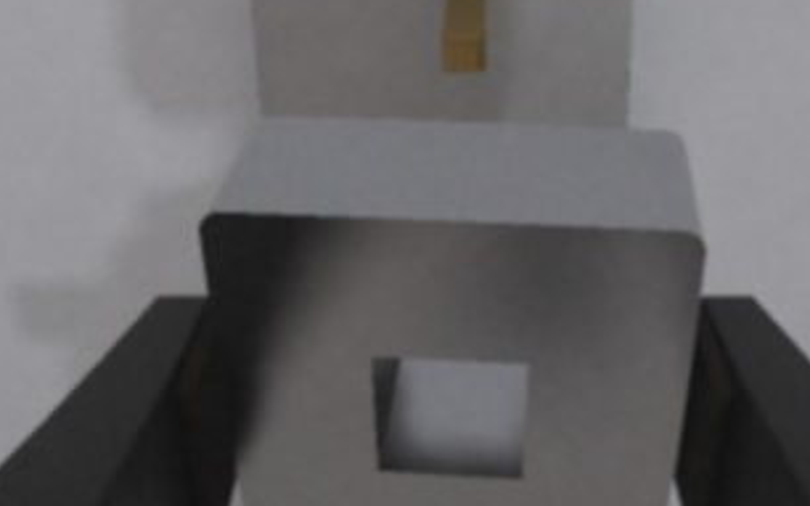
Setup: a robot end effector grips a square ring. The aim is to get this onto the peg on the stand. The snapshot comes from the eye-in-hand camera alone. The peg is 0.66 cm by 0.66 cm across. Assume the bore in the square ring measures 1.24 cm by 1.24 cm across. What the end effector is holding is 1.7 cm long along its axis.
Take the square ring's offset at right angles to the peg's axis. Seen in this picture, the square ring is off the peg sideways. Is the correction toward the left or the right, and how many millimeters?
Toward the left, 2 mm

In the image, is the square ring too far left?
No

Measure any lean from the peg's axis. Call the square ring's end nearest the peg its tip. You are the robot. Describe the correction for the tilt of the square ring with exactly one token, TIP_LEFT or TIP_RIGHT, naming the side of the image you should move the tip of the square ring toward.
TIP_LEFT

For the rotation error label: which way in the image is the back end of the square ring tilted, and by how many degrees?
Left, 3°

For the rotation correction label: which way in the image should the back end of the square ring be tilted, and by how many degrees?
Right, 3°

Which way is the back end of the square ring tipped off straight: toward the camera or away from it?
The back end is tipped away from the camera.

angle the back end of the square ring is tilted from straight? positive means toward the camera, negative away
-4°
